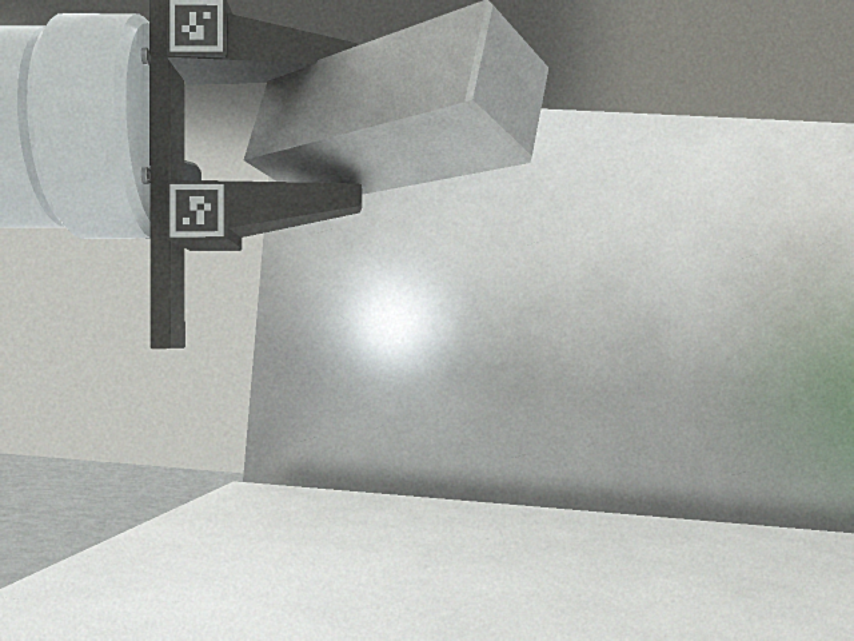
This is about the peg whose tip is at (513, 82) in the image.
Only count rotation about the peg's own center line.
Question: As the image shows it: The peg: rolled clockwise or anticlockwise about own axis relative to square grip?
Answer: clockwise
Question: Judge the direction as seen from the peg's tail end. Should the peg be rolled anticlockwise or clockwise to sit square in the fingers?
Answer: clockwise
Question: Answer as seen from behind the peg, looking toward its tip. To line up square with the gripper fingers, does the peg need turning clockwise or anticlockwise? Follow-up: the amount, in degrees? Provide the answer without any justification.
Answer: 19.4 degrees clockwise
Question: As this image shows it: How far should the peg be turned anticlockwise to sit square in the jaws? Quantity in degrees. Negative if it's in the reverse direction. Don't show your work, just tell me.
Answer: 19.4
